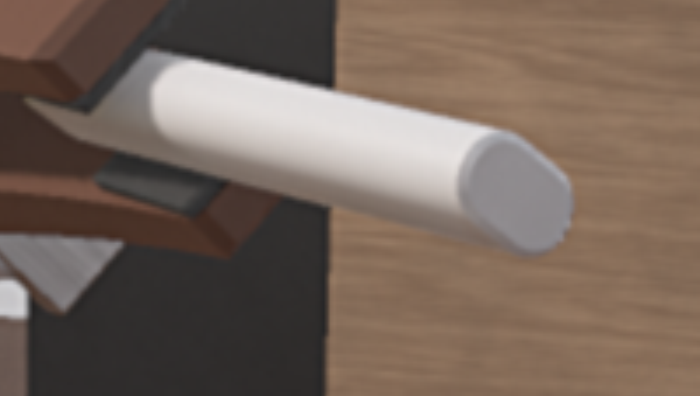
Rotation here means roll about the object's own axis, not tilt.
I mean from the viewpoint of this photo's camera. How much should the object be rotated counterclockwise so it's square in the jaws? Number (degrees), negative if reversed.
-8
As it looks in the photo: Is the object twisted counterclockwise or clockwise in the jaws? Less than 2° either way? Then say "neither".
counterclockwise
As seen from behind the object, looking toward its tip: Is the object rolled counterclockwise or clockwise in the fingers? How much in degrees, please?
8° clockwise
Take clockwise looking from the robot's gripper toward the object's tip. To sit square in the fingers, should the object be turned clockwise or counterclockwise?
counterclockwise
